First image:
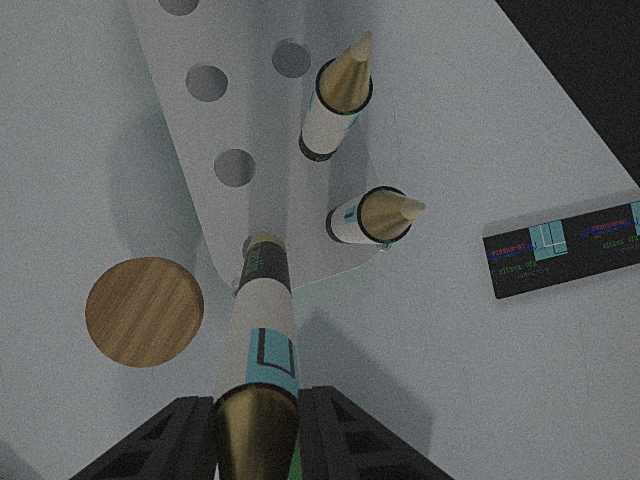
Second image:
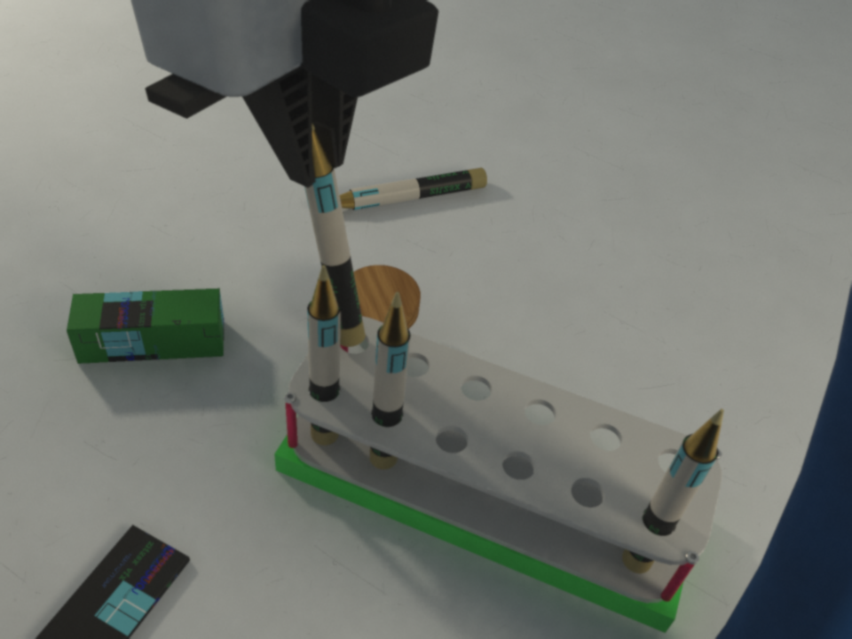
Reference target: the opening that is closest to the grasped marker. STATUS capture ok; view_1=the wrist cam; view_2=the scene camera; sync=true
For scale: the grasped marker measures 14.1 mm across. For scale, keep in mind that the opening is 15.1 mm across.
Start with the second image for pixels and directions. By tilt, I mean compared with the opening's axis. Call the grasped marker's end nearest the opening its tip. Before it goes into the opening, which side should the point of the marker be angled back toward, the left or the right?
It should be angled back toward the left.
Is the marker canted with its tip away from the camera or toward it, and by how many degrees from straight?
Tip toward the camera, 9°
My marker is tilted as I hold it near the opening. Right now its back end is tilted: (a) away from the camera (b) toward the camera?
a
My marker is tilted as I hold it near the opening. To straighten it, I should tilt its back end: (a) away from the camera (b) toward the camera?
b
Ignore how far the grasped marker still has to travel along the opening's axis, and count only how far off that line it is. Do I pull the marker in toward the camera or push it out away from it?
Push it out away from the camera, 1.0 mm.
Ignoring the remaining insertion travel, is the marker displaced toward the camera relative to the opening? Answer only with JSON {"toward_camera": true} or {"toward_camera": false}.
{"toward_camera": true}
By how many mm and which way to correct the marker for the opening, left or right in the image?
1.4 mm right
